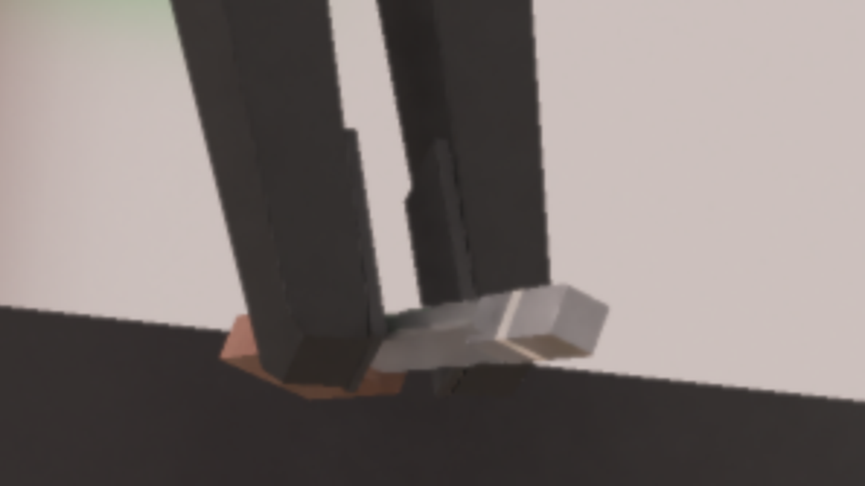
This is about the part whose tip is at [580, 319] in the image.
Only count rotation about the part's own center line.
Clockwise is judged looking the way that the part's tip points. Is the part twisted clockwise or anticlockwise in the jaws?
anticlockwise
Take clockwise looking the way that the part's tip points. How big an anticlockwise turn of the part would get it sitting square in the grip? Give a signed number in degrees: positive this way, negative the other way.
-20
